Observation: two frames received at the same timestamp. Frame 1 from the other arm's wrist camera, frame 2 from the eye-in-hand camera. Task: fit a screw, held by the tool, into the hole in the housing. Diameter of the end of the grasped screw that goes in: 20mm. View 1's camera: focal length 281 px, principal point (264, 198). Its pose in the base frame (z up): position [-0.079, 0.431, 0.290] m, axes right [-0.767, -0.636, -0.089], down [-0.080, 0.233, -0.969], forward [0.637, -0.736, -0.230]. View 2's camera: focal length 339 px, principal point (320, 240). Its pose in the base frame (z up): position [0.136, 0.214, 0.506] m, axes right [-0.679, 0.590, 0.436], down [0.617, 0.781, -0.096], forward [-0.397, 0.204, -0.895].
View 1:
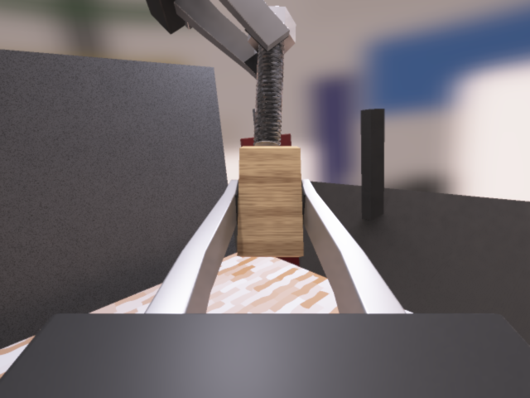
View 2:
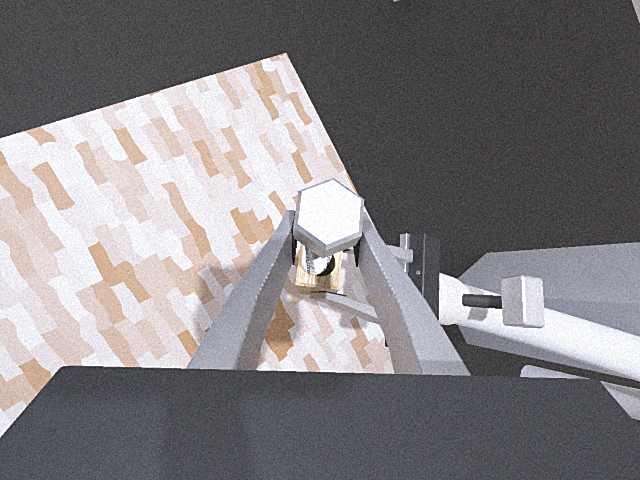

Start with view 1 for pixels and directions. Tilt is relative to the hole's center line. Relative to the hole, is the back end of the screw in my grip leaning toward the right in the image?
Yes

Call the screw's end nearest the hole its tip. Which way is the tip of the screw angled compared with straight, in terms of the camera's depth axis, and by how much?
Away from the camera, 4°

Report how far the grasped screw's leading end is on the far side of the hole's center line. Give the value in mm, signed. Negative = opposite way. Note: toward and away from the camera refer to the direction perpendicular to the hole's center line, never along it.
4.6

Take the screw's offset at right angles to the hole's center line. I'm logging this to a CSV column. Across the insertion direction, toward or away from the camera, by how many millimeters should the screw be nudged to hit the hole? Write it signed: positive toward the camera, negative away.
4.6

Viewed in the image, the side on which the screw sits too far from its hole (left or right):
Left
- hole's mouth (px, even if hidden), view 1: (268, 154)
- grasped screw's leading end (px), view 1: (266, 147)
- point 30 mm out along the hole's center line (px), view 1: (268, 114)
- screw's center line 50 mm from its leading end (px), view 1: (269, 82)
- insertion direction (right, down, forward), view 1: [0.00, 0.97, -0.22]
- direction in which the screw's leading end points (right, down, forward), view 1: [-0.04, 0.99, -0.16]
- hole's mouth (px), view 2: (321, 262)
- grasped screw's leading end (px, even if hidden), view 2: (315, 261)
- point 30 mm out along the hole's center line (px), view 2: (322, 253)
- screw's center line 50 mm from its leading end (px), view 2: (320, 242)
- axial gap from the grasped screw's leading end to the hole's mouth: 6.9 mm
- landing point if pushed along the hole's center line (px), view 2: (315, 263)
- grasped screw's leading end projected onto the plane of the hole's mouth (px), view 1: (266, 156)

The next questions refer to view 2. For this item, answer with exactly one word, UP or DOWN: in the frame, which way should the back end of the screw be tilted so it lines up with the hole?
DOWN

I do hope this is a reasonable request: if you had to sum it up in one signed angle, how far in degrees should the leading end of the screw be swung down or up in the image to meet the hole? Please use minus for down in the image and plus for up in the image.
+2°
